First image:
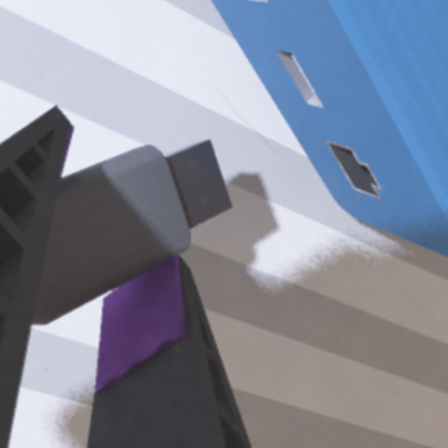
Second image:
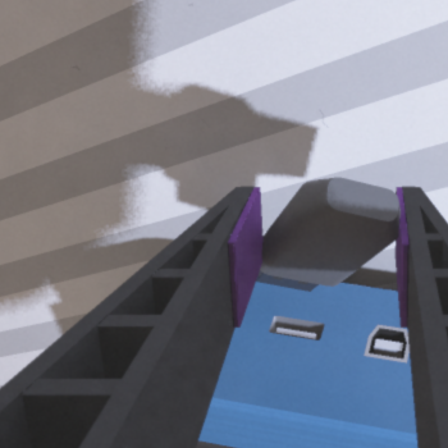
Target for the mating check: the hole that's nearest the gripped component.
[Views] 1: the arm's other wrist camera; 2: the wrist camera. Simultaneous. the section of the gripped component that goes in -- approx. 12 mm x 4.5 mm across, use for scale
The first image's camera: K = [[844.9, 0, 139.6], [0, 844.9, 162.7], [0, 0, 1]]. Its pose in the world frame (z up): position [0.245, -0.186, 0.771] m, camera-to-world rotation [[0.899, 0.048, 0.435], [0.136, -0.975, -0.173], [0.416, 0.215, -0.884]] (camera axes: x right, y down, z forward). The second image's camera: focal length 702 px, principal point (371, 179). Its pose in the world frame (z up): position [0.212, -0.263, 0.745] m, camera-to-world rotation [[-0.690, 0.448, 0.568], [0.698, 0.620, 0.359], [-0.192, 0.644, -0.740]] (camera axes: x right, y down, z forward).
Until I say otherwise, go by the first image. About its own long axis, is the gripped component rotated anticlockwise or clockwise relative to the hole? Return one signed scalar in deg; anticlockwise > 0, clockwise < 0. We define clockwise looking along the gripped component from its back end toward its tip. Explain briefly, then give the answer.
Across its tip, its midline runs from (202, 140) to (224, 208)
Matched to the hole, that would run from (207, 139) to (219, 208)
So it's rolled about 11° anticlockwise
Final answer: 11

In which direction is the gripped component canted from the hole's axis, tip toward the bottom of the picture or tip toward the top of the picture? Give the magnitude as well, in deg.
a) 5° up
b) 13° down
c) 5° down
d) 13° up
b

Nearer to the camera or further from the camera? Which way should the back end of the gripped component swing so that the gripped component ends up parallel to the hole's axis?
Further

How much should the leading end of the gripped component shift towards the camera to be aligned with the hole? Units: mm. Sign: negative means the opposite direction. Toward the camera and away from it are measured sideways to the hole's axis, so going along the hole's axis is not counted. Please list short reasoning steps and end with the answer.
The first image: tip at (213, 174), hole at (299, 79)
The second image: tip at (284, 276), hole at (296, 327)
Let g be the gap along the axis, d the offset away from the first image's camera, and s the offset downward in the first image
s ≈ 2.1 mm
In the first image it looks 20.8 mm out along the axis: 0.92 g + 0.38 d = 20.8
In the second image it looks 10.7 mm out along the axis: 0.61 g + 0.79 d - 0.12 s = 10.7
Solving: g = 24.8 mm, d = -5.3 mm
Final answer: -5.3

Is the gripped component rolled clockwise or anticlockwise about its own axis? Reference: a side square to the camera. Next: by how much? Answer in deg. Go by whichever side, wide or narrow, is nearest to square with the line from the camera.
Clockwise, 10°

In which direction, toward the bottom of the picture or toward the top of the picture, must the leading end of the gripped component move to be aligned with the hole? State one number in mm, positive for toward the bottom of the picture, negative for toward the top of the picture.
-2.1

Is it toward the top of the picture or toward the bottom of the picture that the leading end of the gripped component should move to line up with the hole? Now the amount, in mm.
Up, 2.1 mm
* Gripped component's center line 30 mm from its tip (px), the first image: (74, 239)
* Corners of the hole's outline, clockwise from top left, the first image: (275, 50), (291, 52), (324, 108), (307, 103)
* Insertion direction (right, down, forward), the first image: [0.73, -0.65, 0.19]
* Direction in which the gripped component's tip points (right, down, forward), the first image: [0.72, -0.30, 0.63]
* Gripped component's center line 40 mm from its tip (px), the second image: (350, 212)
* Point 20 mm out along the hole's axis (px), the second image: (290, 271)
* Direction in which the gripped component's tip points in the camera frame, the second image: [-0.37, 0.38, 0.85]
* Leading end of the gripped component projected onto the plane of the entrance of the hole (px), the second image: (293, 347)
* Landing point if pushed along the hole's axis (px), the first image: (316, 80)

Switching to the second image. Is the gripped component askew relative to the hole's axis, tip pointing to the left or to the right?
Left

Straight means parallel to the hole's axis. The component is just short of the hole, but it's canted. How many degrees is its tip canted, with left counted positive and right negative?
+17°
